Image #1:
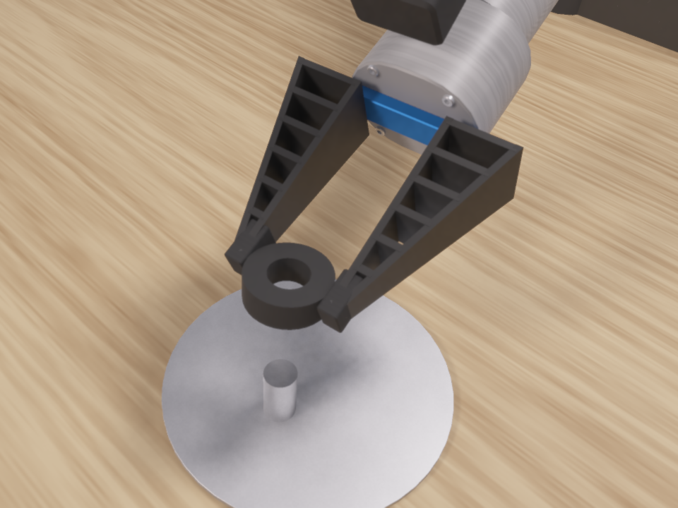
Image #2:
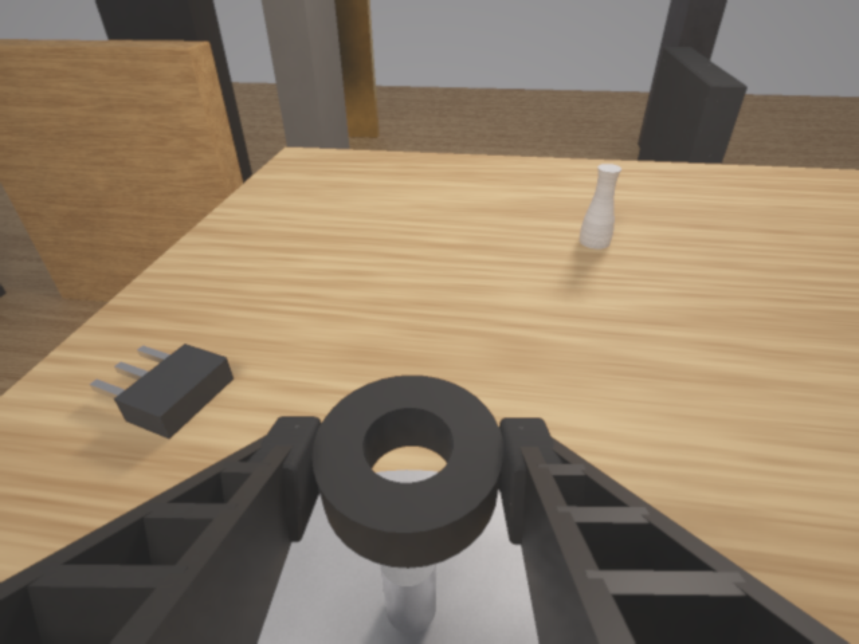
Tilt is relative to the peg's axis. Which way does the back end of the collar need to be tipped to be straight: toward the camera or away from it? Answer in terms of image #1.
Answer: The back end needs to be tipped toward the camera.

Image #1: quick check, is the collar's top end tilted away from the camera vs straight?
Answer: yes

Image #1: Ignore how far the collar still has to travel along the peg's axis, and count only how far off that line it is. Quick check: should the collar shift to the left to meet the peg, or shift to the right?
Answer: It should shift to the left.

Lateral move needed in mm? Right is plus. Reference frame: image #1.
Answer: -1.9 mm

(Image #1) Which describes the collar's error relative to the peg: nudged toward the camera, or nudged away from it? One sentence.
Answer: It's nudged away from the camera.

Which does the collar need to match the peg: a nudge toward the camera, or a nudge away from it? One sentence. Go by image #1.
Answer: It needs a nudge toward the camera.
